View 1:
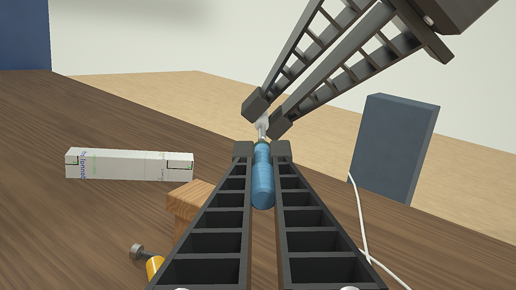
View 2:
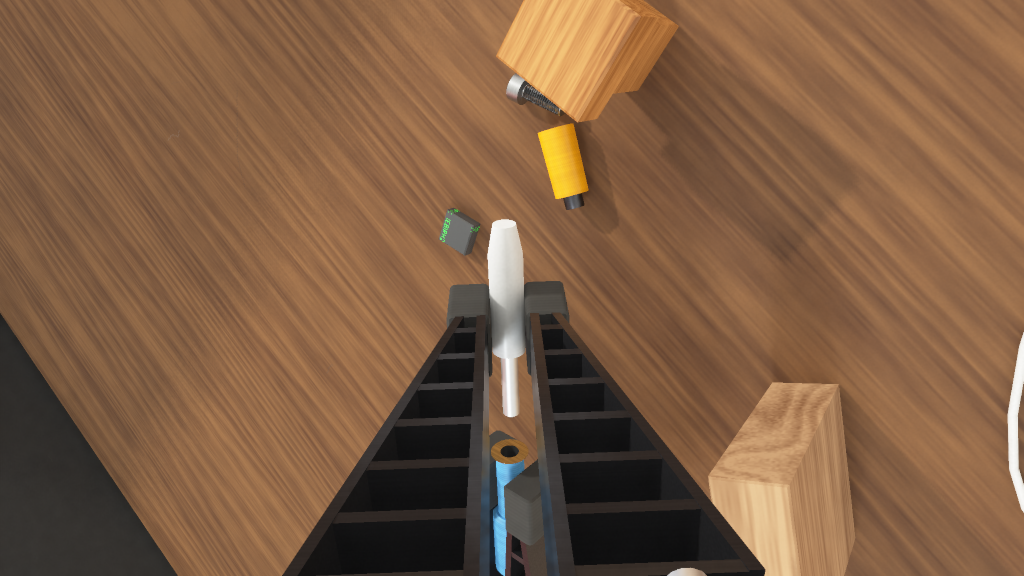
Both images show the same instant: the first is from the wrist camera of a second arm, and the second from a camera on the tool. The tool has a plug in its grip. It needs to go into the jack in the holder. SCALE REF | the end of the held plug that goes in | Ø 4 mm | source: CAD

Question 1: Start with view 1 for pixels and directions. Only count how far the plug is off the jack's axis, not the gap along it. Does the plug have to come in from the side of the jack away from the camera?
Yes
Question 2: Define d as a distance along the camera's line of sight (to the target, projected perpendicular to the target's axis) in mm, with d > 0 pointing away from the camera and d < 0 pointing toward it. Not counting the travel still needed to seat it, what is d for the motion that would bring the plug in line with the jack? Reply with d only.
-1.0
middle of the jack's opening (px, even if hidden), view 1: (262, 149)
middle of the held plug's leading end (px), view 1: (262, 140)
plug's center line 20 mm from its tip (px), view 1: (261, 123)
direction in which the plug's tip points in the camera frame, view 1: [-0.01, 0.47, -0.88]
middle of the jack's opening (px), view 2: (509, 451)
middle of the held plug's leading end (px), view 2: (511, 413)
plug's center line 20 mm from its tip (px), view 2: (508, 342)
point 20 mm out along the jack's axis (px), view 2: (506, 383)
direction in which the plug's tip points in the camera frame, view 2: [0.03, 0.88, 0.47]
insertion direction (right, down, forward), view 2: [0.03, 0.88, 0.47]
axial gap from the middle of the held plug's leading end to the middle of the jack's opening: 1.09 cm
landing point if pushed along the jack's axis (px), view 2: (512, 449)
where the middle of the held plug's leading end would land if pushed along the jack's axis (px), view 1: (262, 151)
